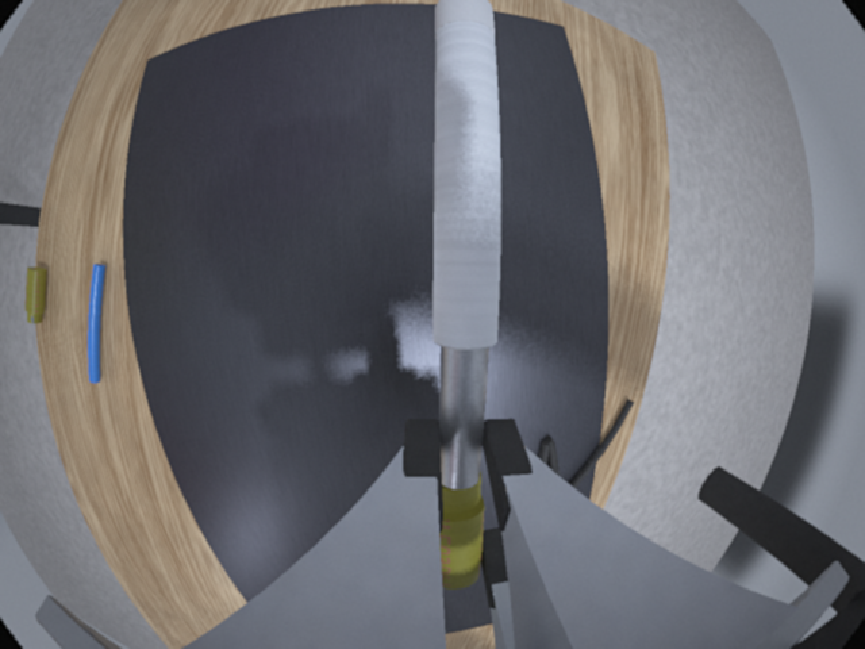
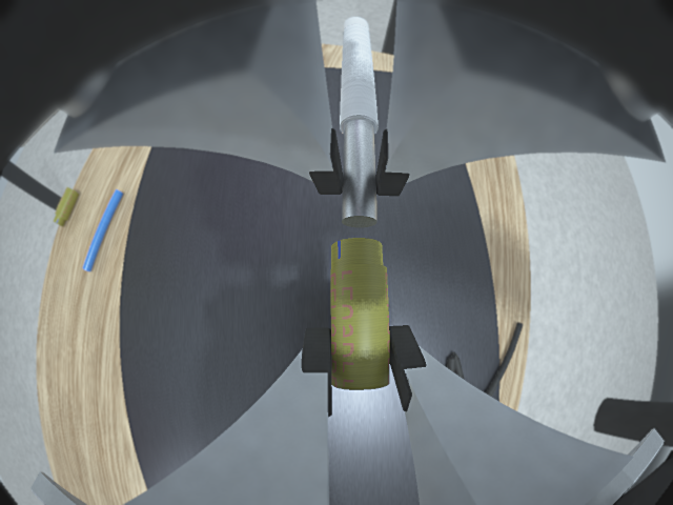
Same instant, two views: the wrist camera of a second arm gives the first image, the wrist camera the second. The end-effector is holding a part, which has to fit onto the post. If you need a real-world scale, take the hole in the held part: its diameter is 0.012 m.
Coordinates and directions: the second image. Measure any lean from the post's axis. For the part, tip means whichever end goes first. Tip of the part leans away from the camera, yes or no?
Yes
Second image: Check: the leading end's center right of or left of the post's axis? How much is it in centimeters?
0.1 cm left
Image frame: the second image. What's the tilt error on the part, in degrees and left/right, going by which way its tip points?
2.7° left
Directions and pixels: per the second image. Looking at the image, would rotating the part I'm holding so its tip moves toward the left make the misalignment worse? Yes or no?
Yes
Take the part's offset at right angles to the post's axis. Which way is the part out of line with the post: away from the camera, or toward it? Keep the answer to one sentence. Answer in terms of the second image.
It is out of line away from the camera.
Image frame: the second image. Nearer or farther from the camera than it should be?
farther
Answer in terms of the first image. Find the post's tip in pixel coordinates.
(458, 476)
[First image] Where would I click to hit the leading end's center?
(452, 473)
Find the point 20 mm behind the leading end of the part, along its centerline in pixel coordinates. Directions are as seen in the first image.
(453, 520)
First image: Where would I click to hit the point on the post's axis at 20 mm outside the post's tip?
(455, 525)
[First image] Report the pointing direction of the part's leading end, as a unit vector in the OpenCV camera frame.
[-0.04, -0.99, -0.15]
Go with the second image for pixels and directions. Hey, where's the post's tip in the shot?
(359, 222)
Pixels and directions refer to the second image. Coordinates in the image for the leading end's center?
(356, 245)
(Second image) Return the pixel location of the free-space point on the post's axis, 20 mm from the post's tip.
(358, 286)
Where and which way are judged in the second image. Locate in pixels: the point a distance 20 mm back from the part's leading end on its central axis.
(358, 305)
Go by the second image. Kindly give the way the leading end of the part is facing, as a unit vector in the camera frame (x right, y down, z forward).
[-0.01, -0.96, 0.27]
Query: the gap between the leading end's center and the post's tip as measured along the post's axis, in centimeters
0.5
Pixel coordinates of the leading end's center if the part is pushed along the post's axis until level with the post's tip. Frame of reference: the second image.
(356, 230)
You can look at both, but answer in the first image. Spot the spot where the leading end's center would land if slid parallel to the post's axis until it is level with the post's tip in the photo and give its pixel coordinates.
(453, 459)
